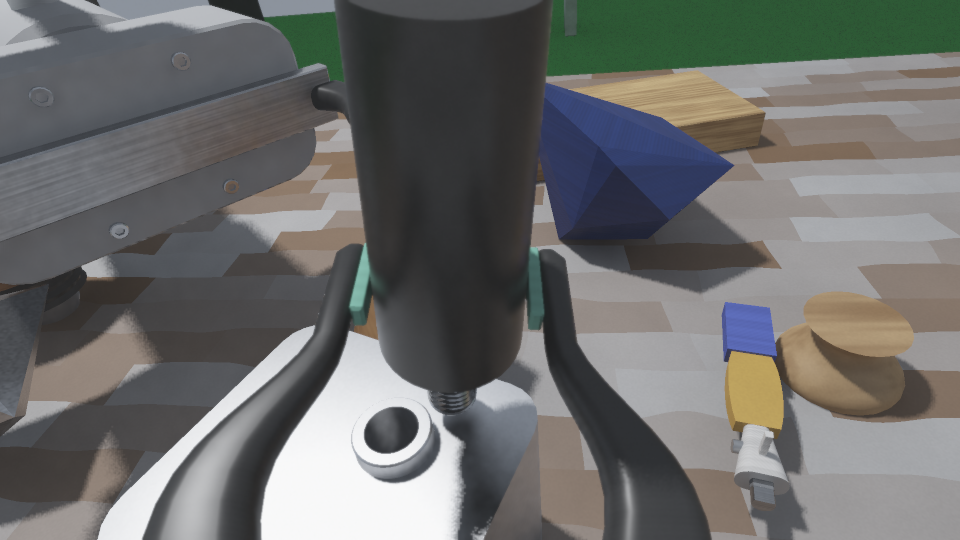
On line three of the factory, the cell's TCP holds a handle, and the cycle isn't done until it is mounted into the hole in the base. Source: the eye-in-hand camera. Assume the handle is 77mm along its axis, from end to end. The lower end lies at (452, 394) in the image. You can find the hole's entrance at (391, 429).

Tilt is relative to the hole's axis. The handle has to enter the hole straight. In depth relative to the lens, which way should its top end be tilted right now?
Away from the lens

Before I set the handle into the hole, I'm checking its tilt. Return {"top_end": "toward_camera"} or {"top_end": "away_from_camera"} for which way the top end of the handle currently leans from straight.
{"top_end": "toward_camera"}

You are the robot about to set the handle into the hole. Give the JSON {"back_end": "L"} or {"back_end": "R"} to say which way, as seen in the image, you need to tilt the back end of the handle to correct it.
{"back_end": "L"}

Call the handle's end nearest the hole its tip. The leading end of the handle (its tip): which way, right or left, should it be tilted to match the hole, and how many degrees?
Right, 4°

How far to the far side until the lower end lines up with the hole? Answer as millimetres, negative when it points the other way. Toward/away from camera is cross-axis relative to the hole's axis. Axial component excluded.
-3.2
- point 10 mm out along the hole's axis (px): (380, 396)

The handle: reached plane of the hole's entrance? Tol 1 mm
yes
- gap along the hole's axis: 1.0 mm
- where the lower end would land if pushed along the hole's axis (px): (452, 397)
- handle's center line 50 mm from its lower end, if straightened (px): (408, 170)
